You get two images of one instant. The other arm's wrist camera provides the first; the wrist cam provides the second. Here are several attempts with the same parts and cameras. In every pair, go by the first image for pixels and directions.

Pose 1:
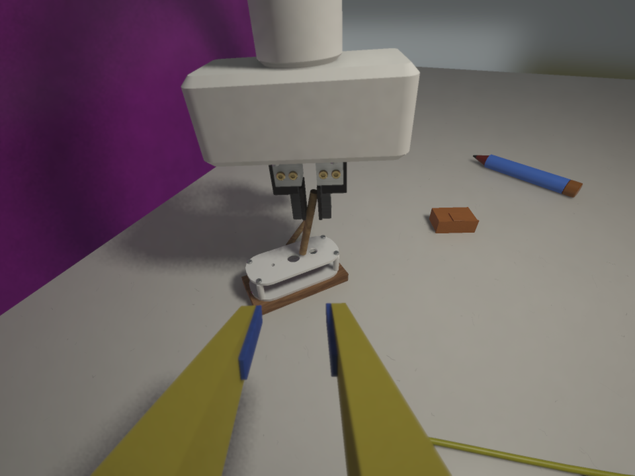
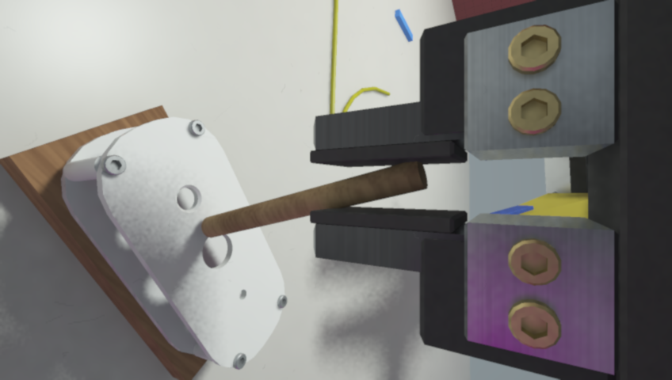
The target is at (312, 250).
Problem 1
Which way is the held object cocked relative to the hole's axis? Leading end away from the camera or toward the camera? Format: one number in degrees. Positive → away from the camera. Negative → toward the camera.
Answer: 2.5

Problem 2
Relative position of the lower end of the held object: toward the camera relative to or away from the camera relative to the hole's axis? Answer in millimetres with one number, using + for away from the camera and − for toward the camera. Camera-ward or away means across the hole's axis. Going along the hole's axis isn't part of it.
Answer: -4
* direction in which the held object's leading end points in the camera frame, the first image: [-0.17, 0.74, 0.65]
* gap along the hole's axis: 2 mm

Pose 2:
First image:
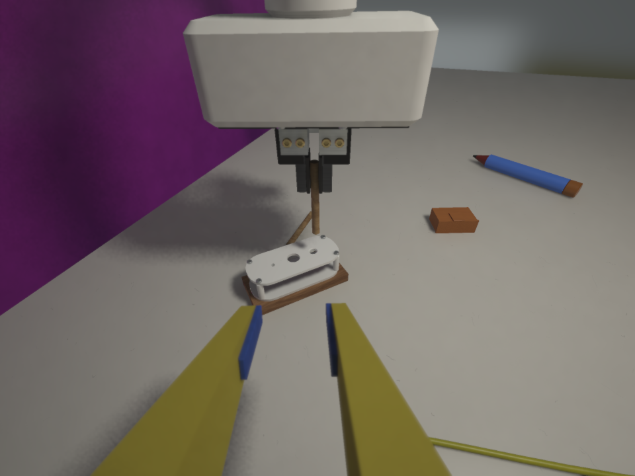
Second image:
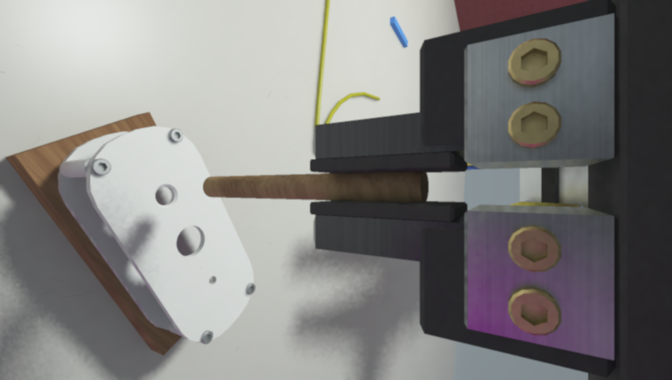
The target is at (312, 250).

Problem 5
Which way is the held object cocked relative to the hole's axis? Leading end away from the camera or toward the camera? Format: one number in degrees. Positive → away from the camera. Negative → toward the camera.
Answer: 0.0

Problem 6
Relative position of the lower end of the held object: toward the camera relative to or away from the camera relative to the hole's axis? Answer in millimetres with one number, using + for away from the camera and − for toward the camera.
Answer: -1
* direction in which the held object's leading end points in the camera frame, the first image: [0.01, 0.77, 0.63]
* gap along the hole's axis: 21 mm

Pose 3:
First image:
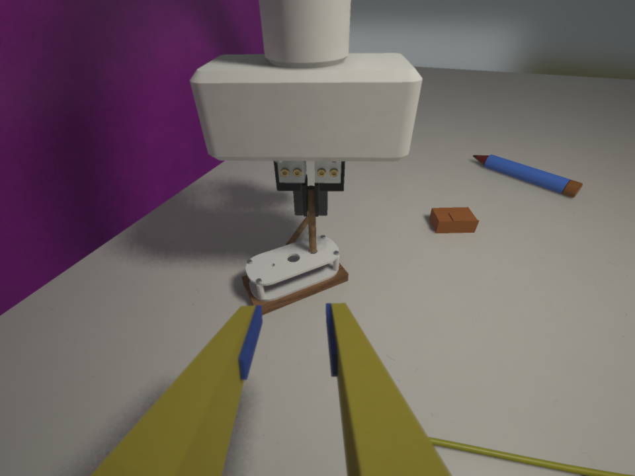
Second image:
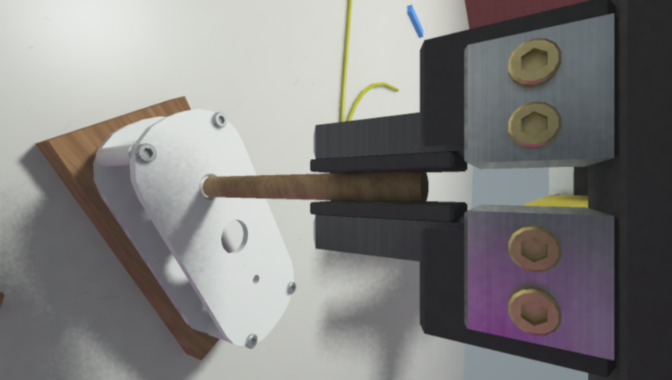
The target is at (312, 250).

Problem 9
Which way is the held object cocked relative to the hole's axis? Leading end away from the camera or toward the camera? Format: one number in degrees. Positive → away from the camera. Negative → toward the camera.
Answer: 0.0

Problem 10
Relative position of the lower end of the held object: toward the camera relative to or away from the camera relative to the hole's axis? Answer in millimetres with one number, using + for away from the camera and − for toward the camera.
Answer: 0
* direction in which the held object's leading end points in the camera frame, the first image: [0.01, 0.77, 0.63]
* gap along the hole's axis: 0 mm

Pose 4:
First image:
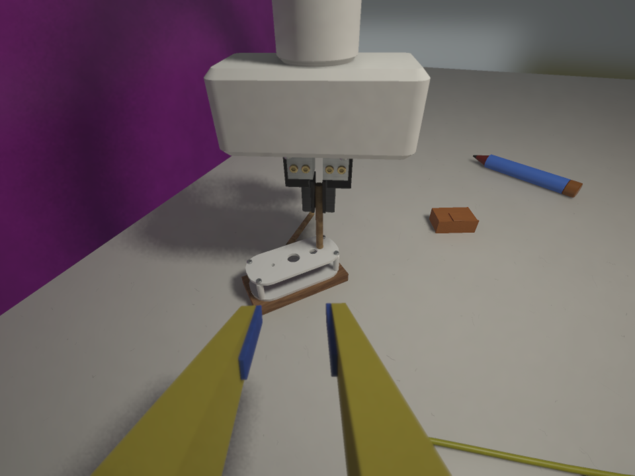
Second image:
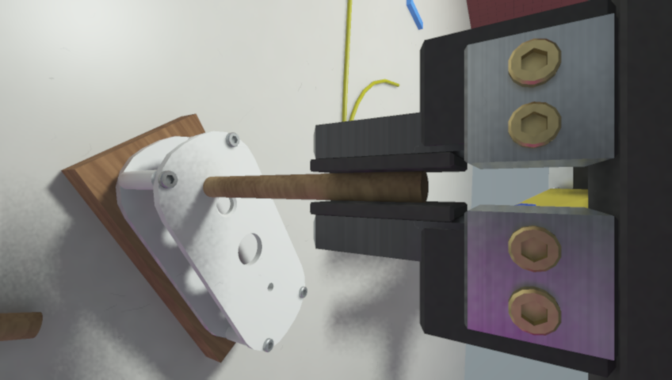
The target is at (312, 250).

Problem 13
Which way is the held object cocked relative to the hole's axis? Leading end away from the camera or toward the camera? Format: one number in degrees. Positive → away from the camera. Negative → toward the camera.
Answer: 0.0

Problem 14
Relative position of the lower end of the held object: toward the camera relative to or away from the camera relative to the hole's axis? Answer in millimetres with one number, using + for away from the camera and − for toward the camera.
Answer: 5
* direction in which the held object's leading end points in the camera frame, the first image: [0.01, 0.77, 0.63]
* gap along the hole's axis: 0 mm

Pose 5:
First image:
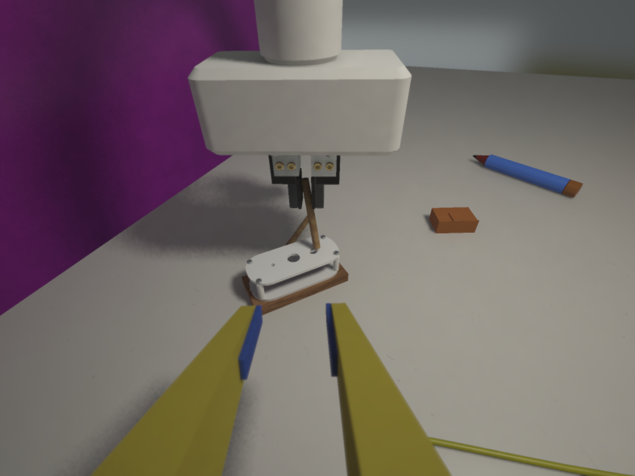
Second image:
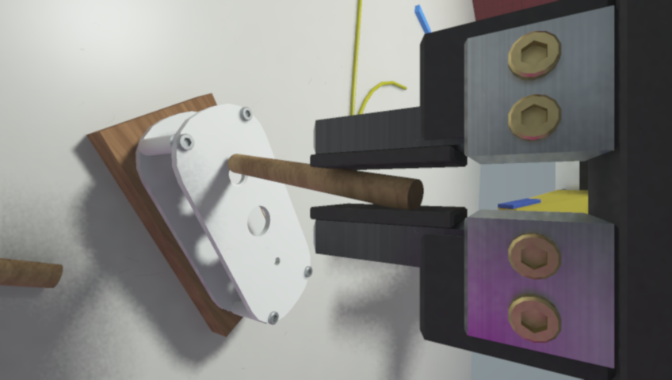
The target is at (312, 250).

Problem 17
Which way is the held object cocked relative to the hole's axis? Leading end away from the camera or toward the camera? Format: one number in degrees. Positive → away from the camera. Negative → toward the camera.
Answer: -10.8

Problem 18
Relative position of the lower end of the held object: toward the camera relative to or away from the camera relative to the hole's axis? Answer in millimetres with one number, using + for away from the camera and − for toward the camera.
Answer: 2
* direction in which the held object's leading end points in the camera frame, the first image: [0.15, 0.87, 0.48]
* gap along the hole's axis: 2 mm
